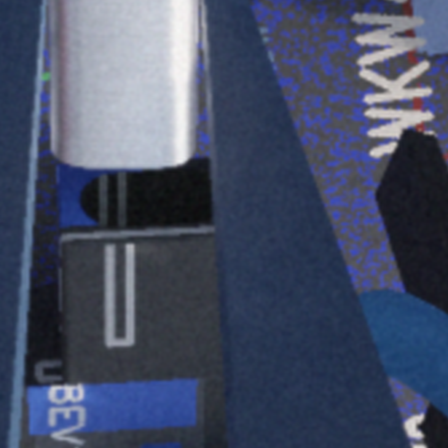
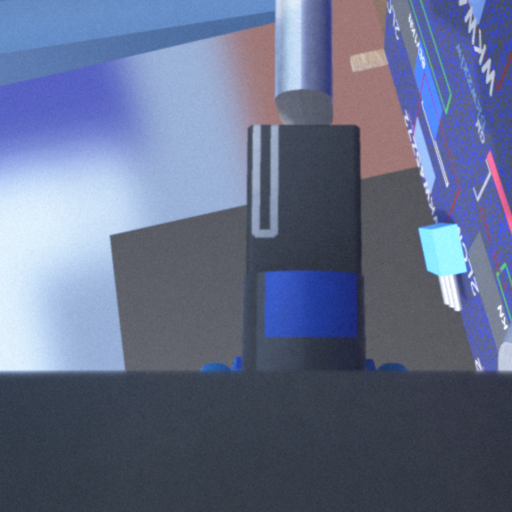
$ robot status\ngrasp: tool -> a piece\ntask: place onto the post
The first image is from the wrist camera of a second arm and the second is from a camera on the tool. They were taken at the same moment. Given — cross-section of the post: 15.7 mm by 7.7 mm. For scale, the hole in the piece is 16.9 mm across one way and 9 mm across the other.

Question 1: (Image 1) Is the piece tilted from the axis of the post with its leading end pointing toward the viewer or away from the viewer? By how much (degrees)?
0°
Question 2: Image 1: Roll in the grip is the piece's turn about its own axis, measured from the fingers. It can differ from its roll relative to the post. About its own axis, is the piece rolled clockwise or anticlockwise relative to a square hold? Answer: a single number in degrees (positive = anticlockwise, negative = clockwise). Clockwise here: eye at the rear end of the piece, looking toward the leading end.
0
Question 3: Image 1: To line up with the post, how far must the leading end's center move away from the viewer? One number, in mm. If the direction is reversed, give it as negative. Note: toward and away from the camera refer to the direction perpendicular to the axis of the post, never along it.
-0.1
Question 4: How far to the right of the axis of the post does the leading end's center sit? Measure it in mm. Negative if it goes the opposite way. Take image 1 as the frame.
3.6
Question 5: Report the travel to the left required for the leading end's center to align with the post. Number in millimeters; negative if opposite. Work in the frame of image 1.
3.6
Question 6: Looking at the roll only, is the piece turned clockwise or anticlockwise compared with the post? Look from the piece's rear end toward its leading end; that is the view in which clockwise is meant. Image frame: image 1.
Clockwise
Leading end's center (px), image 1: (156, 197)
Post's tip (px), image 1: (123, 143)
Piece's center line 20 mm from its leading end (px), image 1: (155, 344)
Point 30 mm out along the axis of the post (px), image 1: (123, 366)
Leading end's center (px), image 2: (303, 150)
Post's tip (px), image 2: (305, 110)
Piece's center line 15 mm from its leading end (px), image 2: (303, 260)
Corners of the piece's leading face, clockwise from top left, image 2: (246, 123), (360, 123), (348, 171), (259, 171)
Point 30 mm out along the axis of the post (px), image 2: (305, 323)
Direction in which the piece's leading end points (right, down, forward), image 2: [0.00, -0.99, 0.15]
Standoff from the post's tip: 7.0 mm
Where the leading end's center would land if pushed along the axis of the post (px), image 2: (303, 101)
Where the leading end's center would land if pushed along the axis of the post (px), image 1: (156, 143)
